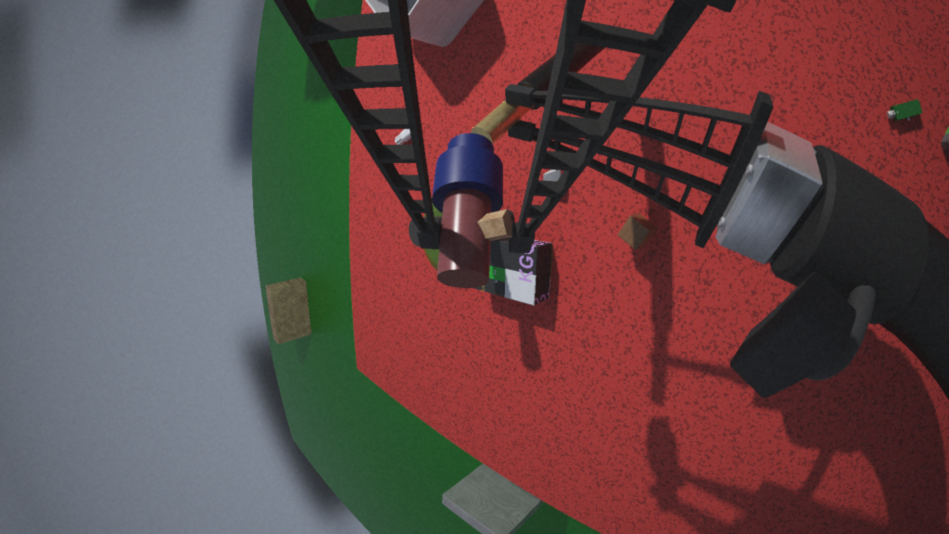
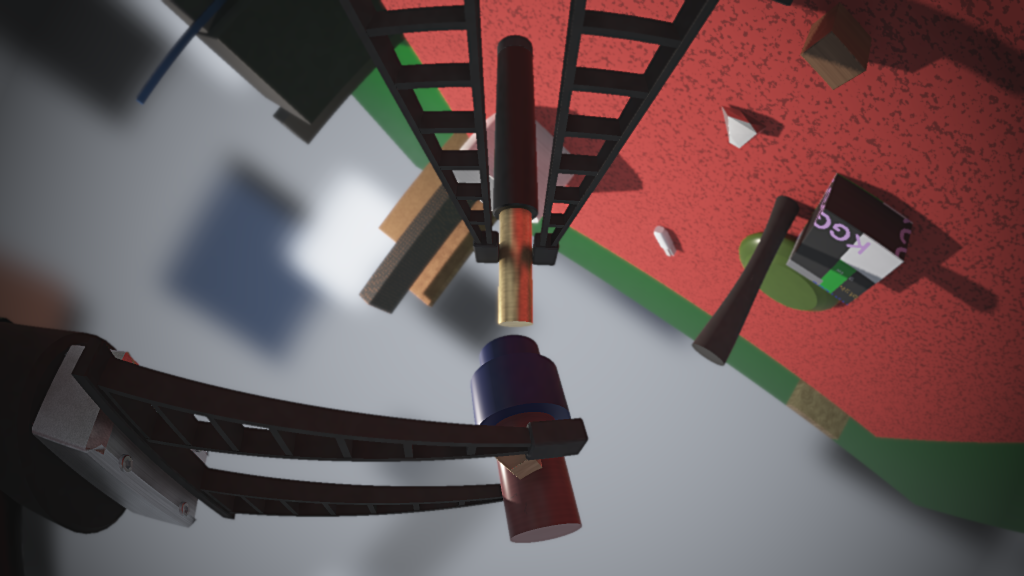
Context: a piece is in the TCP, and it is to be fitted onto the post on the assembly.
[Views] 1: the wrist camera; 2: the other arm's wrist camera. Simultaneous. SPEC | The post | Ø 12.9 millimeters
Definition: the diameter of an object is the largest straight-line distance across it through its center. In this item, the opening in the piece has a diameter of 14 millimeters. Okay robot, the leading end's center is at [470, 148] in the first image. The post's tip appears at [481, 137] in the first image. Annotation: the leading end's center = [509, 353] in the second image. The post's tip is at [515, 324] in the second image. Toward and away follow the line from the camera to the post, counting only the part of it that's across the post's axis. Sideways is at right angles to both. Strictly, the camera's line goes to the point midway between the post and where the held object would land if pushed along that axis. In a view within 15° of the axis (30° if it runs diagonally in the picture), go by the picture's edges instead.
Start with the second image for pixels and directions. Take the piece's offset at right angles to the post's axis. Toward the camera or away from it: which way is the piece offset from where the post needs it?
Toward

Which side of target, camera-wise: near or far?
Near.

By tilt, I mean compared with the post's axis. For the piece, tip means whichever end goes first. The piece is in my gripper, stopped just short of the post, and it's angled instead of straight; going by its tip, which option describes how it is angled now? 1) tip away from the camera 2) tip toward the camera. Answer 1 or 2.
1

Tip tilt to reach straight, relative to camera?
33° toward the camera.

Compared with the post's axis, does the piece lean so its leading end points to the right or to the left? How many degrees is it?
Left, 9°
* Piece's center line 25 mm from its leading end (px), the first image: [468, 191]
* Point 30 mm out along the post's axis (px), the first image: [442, 174]
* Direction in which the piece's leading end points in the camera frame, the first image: [0.04, -0.92, 0.39]
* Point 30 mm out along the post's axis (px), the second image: [515, 405]
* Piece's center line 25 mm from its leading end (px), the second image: [521, 413]
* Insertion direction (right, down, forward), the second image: [0.00, -0.97, 0.26]
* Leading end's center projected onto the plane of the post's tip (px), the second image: [509, 323]
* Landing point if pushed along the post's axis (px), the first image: [484, 135]
